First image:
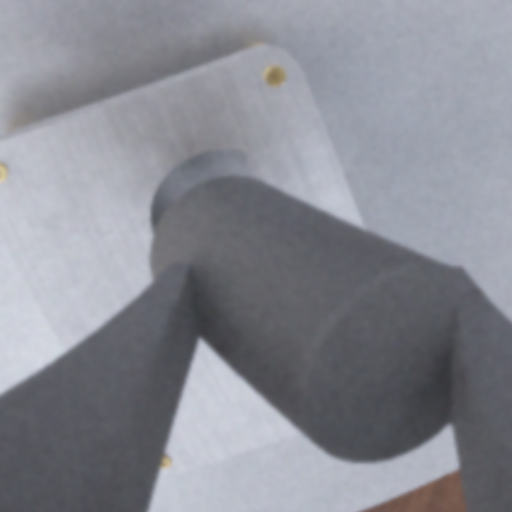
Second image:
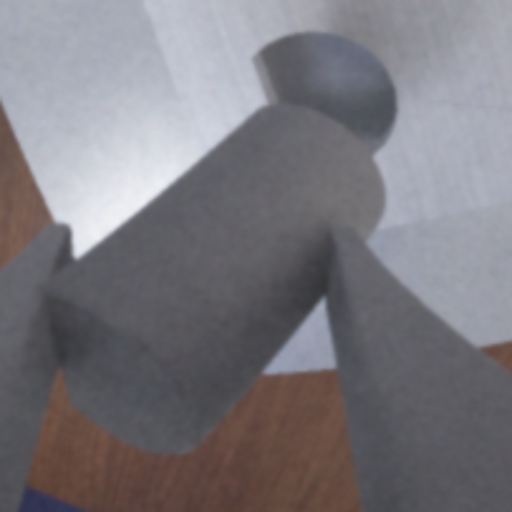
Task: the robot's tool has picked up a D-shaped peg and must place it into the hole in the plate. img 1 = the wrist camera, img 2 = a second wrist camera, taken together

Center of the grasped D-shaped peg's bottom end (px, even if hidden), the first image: (226, 251)
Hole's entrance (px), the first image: (225, 218)
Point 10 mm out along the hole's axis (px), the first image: (231, 239)
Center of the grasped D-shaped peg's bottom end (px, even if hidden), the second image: (306, 175)
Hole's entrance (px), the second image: (316, 105)
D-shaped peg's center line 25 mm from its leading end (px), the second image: (219, 266)
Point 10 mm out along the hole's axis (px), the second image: (306, 130)
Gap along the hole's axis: 20.4 mm
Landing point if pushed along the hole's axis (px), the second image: (326, 118)
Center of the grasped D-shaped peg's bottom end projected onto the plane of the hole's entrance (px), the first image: (215, 206)

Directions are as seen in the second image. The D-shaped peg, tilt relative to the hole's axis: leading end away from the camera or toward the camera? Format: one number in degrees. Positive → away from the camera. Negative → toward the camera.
-10.1

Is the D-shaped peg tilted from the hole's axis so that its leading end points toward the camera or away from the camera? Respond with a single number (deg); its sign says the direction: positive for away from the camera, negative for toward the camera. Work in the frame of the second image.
-10.1

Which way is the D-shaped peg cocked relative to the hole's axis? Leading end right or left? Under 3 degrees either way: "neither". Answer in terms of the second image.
Right

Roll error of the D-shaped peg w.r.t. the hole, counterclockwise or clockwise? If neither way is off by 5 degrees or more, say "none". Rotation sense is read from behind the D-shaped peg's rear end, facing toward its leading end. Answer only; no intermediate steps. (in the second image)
Clockwise

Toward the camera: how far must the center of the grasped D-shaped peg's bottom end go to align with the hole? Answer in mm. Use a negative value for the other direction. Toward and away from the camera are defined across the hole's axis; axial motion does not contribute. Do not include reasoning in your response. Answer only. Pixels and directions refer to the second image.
2.1

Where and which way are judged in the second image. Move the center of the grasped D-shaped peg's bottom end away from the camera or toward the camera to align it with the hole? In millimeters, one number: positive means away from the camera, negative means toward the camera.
-2.1

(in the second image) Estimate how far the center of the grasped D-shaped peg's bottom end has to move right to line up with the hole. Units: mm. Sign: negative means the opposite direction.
-2.5

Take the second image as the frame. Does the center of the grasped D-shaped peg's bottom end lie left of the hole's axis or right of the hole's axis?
Right
